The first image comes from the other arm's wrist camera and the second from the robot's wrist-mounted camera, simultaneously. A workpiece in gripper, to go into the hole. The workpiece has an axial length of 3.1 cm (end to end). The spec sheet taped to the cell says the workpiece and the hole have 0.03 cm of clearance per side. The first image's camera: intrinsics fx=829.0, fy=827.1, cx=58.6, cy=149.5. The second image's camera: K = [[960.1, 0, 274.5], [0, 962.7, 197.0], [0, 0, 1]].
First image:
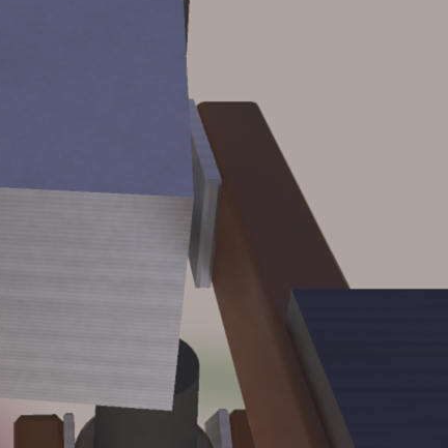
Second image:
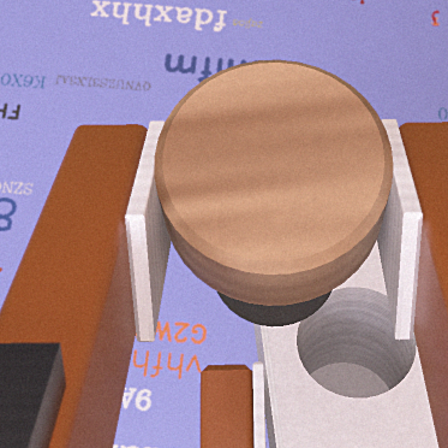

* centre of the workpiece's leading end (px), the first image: (148, 362)
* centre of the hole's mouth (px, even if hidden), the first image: (71, 258)
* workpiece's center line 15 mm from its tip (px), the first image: (145, 429)
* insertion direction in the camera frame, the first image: [-0.01, -0.82, -0.58]
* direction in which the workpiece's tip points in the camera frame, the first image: [-0.02, -0.89, -0.46]
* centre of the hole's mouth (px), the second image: (356, 340)
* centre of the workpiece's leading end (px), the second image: (274, 265)
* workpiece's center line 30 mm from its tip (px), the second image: (273, 162)
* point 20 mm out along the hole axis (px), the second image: (366, 279)
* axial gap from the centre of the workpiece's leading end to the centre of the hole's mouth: 24 mm
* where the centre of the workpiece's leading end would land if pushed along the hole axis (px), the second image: (274, 339)
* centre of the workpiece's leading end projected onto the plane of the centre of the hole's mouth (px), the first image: (156, 254)
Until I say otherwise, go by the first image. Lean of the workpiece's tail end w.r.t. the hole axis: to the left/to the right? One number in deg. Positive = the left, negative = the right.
-1
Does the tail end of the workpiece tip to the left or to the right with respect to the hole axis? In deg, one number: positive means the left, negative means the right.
-1
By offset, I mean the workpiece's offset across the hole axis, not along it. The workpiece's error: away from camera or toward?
Away from the camera.
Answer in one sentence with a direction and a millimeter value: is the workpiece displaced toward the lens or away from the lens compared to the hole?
It is displaced 1 mm away from the lens.
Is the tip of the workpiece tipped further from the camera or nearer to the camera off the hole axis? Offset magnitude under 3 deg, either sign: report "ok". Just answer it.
further
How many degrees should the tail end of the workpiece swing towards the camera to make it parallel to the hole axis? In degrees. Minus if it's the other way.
-8
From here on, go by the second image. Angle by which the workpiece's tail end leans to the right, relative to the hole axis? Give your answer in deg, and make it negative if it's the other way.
1
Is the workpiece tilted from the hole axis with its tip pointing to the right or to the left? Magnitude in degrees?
left, 1 deg
